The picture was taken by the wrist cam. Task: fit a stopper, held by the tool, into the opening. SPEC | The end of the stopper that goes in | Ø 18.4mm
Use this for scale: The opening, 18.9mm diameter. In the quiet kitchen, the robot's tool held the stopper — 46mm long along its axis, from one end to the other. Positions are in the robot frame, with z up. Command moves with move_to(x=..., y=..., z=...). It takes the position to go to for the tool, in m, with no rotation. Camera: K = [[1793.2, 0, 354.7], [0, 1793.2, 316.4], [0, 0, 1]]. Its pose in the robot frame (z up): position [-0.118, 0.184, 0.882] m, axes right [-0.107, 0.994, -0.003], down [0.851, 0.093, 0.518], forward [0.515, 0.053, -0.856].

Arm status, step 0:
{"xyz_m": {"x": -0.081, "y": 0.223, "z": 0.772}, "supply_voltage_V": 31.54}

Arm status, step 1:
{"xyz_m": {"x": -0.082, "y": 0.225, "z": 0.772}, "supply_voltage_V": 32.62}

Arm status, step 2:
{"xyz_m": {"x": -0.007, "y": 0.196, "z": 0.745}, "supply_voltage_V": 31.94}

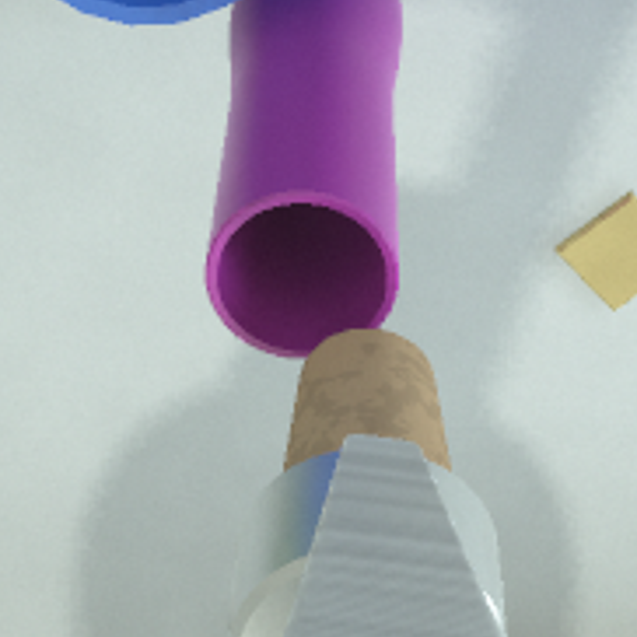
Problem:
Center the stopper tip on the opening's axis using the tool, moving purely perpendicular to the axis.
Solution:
move_to(x=-0.019, y=0.187, z=0.745)
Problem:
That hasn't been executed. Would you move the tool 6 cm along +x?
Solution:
move_to(x=0.053, y=0.196, z=0.745)
